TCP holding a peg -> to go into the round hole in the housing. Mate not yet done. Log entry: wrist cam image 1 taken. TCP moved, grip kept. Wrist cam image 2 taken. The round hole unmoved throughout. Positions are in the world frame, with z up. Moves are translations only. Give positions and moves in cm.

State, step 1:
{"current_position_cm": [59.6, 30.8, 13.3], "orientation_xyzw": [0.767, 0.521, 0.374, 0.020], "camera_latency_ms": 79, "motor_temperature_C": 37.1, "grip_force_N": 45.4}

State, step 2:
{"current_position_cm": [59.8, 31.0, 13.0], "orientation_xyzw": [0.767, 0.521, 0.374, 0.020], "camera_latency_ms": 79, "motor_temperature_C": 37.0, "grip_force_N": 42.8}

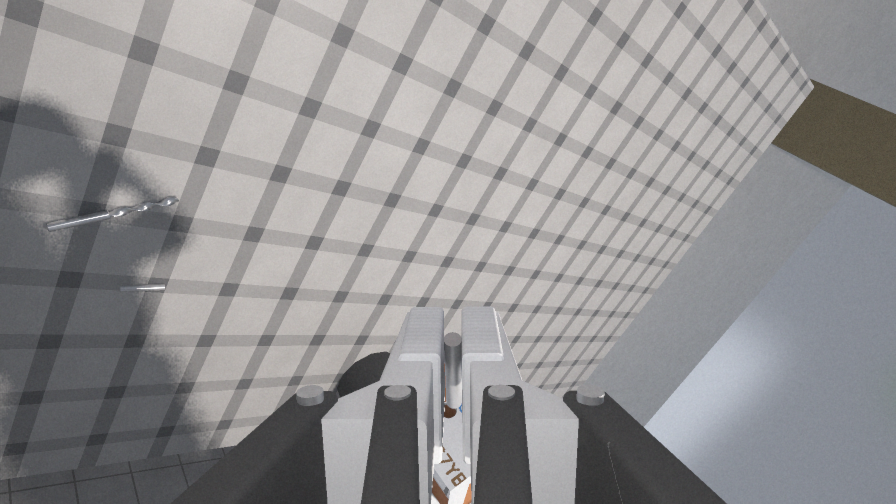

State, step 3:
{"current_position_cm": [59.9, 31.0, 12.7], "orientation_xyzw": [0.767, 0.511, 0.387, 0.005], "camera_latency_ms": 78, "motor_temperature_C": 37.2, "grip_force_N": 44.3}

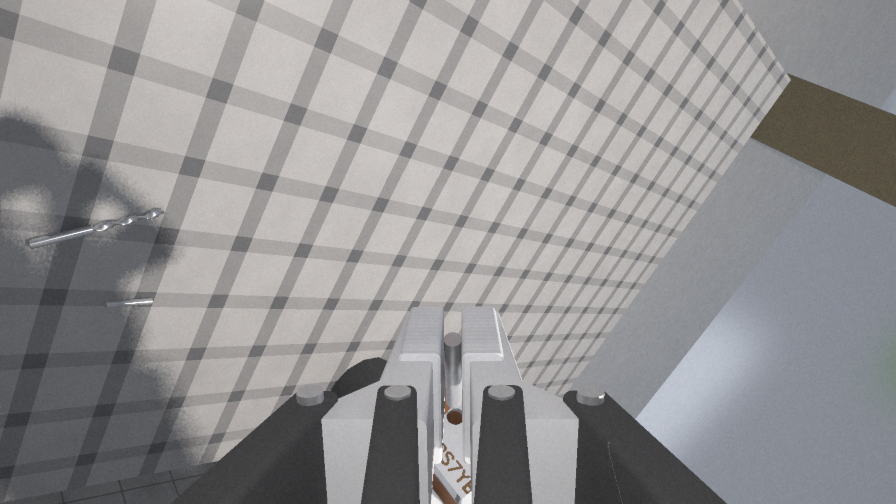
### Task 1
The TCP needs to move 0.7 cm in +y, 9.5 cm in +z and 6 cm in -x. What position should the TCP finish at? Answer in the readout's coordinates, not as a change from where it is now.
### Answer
[53.9, 31.7, 22.2]
